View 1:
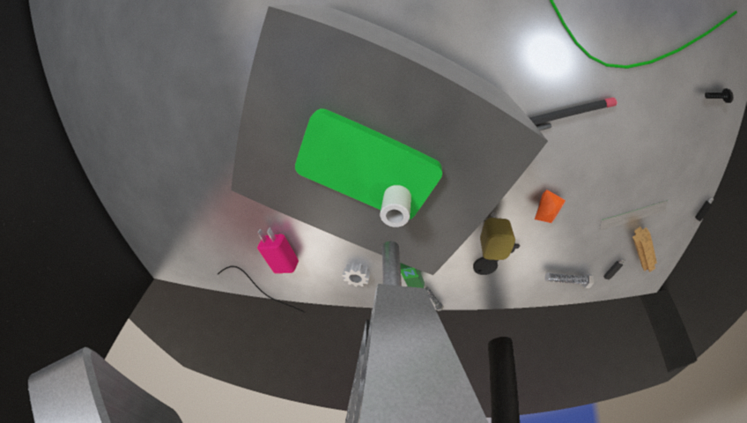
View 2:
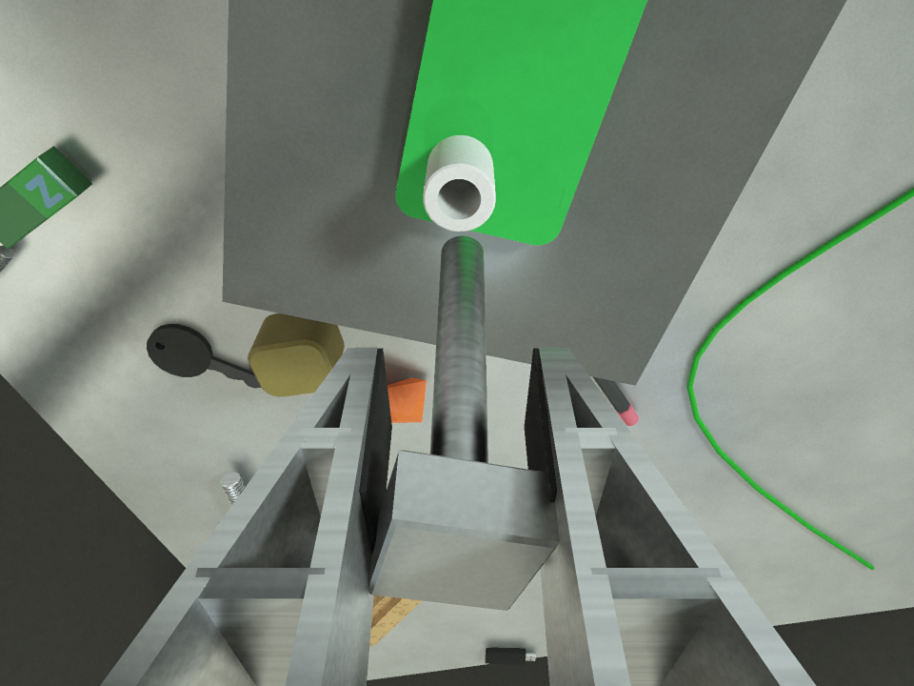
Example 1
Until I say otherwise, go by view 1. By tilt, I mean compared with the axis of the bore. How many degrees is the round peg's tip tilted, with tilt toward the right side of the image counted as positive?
-8°

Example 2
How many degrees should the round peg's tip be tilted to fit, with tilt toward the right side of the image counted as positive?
8°

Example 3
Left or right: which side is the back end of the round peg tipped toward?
Right

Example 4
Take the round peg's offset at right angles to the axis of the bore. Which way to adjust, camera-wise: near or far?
Far.

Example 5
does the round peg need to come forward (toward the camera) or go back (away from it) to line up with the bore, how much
back, 0.8 mm

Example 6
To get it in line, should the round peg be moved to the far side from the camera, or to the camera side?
To the far side from the camera, 0.8 mm.
